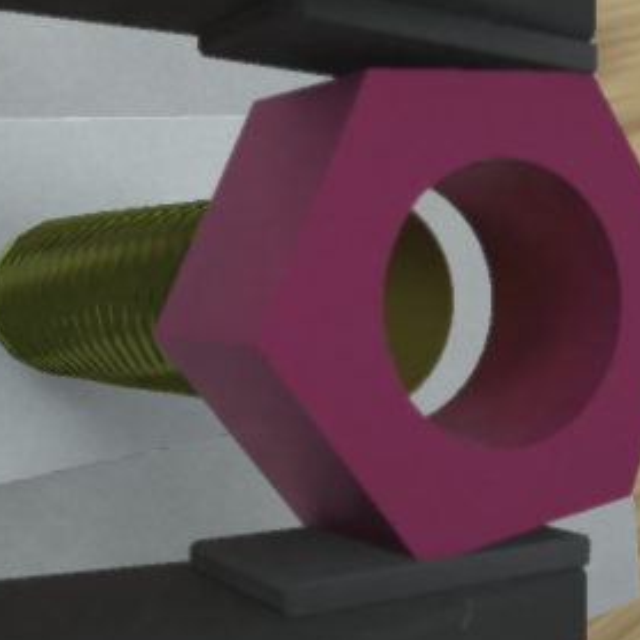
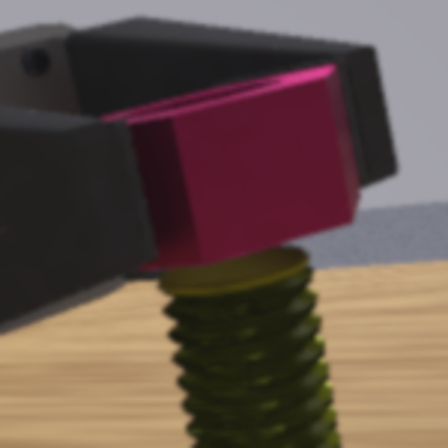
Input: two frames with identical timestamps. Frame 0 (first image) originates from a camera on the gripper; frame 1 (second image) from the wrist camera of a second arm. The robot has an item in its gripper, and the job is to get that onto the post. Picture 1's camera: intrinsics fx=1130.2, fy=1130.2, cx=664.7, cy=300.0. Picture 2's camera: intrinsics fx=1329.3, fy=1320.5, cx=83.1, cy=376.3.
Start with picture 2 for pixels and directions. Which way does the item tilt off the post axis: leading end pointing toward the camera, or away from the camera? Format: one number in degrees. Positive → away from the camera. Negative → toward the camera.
-1.8
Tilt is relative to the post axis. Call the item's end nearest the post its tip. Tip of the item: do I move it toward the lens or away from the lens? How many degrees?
Away from the lens, 1.8°
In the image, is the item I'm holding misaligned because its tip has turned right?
Yes
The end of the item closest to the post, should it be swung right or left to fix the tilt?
It should be swung left.
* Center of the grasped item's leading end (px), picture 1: (386, 301)
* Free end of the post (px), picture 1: (362, 301)
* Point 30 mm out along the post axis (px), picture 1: (614, 305)
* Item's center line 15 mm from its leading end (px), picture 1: (496, 303)
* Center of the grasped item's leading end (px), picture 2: (227, 235)
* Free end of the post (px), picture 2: (232, 263)
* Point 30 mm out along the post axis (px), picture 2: (188, 20)
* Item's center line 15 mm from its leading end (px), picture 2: (202, 116)
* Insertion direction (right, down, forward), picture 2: [0.20, 0.94, 0.26]
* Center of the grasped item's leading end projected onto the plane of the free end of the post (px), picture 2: (232, 263)
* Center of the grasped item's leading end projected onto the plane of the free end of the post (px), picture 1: (362, 301)
